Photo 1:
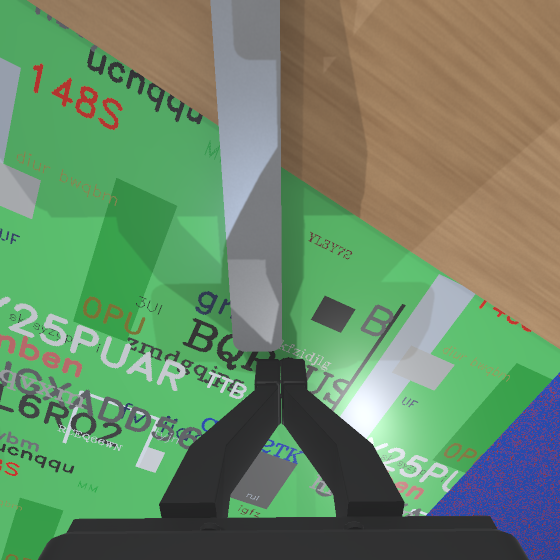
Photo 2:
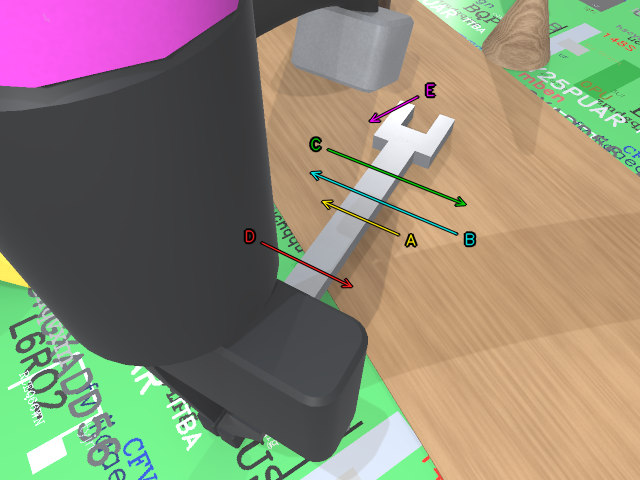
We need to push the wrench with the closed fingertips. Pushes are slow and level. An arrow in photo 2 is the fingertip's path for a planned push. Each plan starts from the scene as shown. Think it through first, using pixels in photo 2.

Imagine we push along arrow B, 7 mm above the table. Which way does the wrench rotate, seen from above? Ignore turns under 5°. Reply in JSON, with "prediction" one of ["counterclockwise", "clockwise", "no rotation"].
Center of mass: (359, 209)
Path: (456, 233) to (311, 172)
Looking along the push, its line passes 12 mm right of the center of mass.
Pushing on the right turns it counterclockwise.
Answer: {"prediction": "counterclockwise"}

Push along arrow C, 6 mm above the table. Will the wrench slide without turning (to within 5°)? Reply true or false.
Center of mass: (359, 209)
Path: (328, 149) to (464, 204)
Looking along the push, its line passes 38 mm left of the center of mass.
Pushing on the left turns it clockwise.
Answer: false
